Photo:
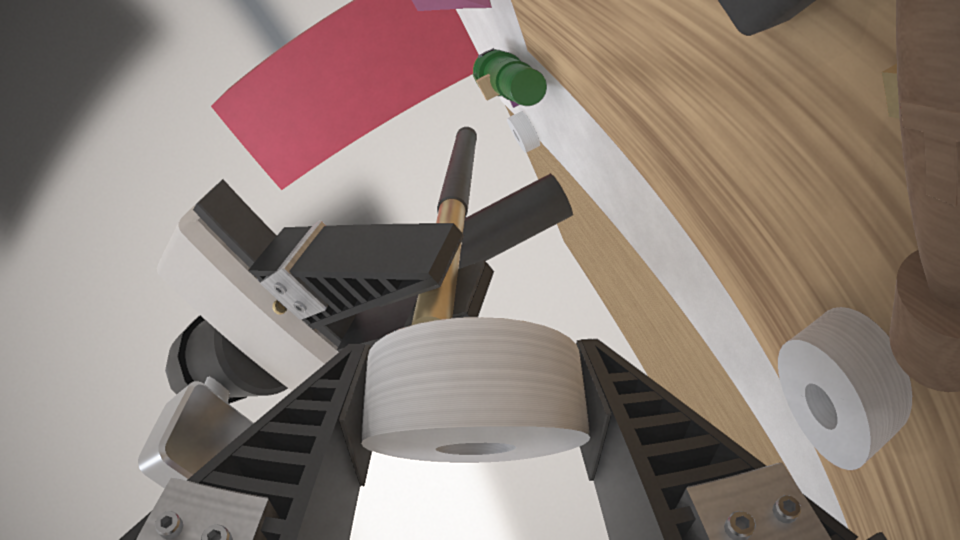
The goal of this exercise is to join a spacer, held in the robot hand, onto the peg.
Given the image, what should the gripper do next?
Swing the spacer's back end 6° left and 20° towards the camera, pivoting on its leading end. Move the spacer 0.0096 m left. Then push it straight on.

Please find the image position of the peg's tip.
(430, 331)

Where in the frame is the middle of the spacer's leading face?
(473, 364)

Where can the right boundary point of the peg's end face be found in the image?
(450, 333)

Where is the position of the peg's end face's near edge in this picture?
(431, 316)

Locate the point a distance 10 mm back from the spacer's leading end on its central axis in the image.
(475, 413)

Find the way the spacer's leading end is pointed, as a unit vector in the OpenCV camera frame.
[-0.03, -0.83, 0.56]

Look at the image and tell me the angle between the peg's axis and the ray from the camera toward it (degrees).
45

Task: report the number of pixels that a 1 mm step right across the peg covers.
4.6

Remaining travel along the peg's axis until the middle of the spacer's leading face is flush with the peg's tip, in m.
0.0097 m

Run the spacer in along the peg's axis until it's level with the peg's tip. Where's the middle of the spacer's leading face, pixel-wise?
(475, 330)
